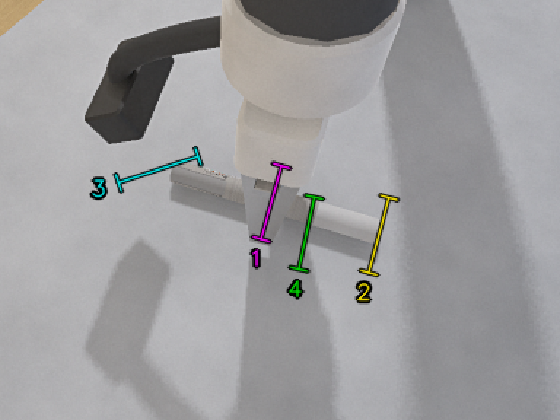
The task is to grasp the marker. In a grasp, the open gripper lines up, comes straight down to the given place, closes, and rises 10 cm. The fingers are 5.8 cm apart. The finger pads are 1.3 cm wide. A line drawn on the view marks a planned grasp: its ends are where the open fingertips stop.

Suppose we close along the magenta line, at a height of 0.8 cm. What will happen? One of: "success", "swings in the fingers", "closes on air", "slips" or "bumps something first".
success
